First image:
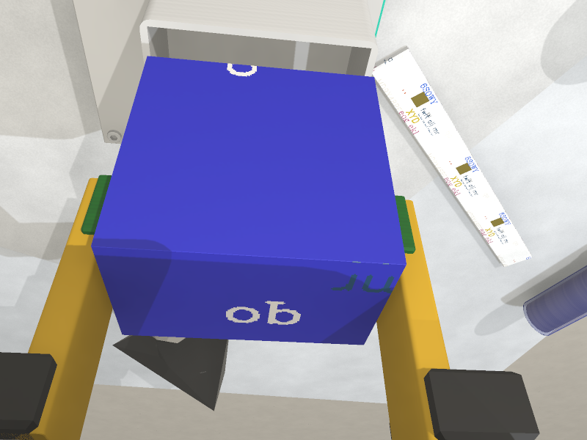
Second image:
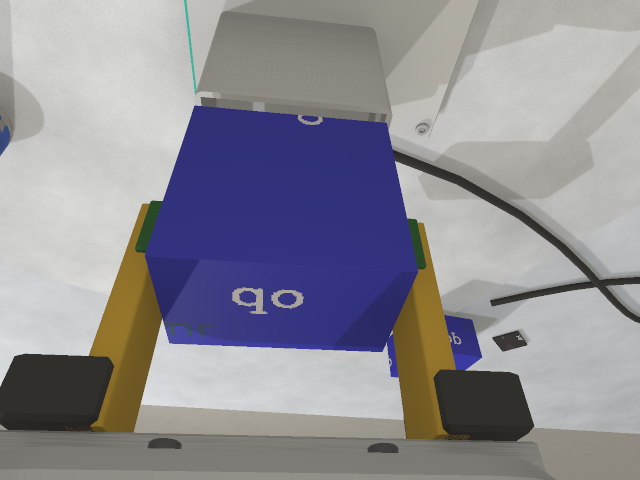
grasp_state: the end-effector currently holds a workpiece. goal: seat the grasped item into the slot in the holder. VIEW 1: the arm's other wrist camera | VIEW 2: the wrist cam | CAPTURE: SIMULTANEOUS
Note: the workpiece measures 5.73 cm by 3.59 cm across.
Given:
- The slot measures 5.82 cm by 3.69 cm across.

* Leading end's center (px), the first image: (258, 121)
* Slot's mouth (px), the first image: (257, 96)
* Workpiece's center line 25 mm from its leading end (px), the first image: (255, 187)
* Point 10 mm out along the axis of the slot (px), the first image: (256, 118)
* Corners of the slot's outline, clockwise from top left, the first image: (146, 26), (371, 48), (345, 152), (159, 137)
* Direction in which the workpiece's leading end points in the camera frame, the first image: [-0.01, -0.79, 0.62]
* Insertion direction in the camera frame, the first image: [-0.01, -0.76, 0.65]
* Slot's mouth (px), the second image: (291, 152)
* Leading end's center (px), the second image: (289, 162)
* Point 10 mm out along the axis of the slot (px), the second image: (290, 171)
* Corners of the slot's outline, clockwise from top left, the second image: (200, 96), (386, 114), (364, 197), (209, 185)
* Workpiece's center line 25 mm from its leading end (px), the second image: (286, 215)
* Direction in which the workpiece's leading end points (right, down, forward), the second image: [-0.02, -0.74, 0.67]
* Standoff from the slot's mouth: 8.1 mm
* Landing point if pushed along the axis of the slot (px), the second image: (289, 146)
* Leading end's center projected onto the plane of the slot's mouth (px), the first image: (259, 103)

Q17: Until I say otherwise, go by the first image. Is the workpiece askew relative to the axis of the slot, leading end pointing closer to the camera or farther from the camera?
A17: Closer

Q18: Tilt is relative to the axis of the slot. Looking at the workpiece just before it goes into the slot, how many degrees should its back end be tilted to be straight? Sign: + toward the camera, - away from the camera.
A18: +2.1°

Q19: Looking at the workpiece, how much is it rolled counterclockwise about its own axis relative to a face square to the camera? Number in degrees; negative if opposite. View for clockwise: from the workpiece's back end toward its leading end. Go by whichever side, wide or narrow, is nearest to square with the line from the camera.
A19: -1.0

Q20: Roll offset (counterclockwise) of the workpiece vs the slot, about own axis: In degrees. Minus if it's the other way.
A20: 0.0

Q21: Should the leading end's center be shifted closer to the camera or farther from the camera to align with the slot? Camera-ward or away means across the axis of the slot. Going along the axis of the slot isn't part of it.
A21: Closer

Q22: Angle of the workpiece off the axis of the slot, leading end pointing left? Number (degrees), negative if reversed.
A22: -0.1

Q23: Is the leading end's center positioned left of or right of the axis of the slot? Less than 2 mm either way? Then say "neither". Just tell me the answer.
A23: neither

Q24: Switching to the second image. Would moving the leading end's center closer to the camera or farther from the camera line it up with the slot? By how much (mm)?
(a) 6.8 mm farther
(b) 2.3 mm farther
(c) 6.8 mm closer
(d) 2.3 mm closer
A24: b

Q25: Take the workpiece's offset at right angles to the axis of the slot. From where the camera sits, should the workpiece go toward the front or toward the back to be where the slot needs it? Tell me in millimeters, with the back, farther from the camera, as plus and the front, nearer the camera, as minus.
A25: +2.3 mm
